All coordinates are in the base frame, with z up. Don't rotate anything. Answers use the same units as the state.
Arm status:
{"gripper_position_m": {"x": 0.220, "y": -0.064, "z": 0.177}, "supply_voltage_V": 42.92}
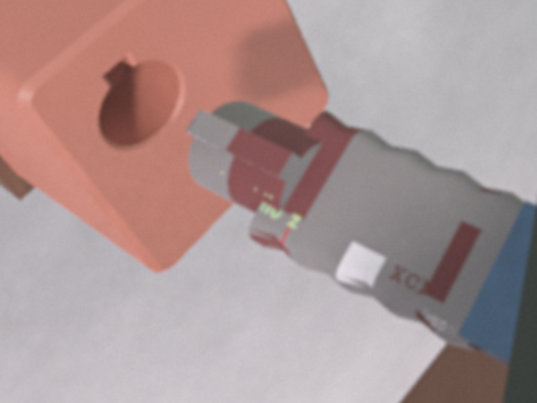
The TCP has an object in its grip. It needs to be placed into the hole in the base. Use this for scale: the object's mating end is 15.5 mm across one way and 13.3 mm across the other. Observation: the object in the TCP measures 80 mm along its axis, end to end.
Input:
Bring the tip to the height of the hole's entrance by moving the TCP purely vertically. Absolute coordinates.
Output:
{"x": 0.220, "y": -0.064, "z": 0.161}
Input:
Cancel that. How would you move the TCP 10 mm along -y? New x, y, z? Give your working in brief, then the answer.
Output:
Now at {"x": 0.220, "y": -0.064, "z": 0.177}
Move by {"x": 0.000, "y": -0.010, "z": 0.000}
x: 0.220 + 0.000 = 0.220
y: -0.064 - 0.010 = -0.074
z: 0.177 + 0.000 = 0.177
=> {"x": 0.220, "y": -0.074, "z": 0.177}
